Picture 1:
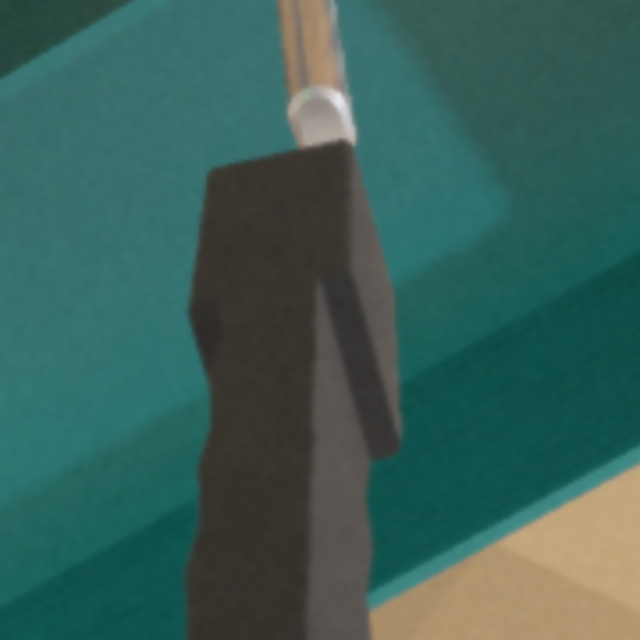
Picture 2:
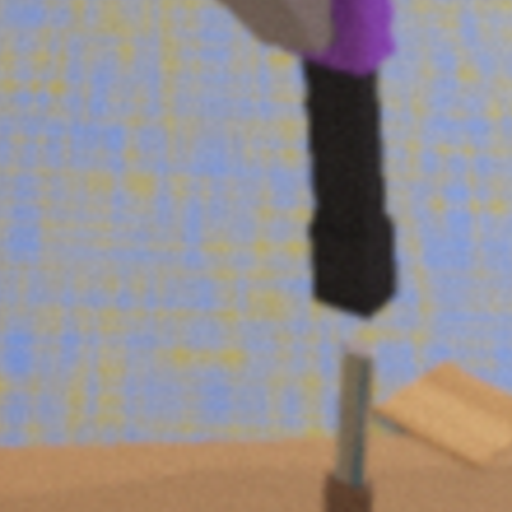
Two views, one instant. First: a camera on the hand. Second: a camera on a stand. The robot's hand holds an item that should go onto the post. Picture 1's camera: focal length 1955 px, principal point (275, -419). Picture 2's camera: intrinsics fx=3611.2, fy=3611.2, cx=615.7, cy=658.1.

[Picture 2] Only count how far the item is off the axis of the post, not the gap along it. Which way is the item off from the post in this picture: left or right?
left
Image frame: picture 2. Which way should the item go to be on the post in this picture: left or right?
right
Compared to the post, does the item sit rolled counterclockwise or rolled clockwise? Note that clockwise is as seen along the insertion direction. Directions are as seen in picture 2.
Clockwise
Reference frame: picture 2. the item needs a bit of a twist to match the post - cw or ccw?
ccw
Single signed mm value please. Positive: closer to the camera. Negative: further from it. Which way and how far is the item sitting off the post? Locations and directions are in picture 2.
2
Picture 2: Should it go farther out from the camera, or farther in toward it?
Farther out from the camera, 2 mm.
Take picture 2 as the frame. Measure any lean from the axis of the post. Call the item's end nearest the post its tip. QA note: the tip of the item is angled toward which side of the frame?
Right
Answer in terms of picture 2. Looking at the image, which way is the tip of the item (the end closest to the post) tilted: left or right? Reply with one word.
right
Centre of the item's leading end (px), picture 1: (300, 233)
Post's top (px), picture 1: (322, 129)
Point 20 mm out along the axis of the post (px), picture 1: (347, 321)
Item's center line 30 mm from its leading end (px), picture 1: (285, 574)
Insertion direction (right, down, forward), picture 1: [-0.05, -0.26, 0.96]
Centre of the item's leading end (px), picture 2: (356, 298)
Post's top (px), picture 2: (359, 345)
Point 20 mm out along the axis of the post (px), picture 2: (366, 243)
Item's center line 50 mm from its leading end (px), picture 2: (337, 26)
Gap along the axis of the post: 11 mm
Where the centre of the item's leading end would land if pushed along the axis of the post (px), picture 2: (352, 352)
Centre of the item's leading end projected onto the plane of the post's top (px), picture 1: (291, 139)
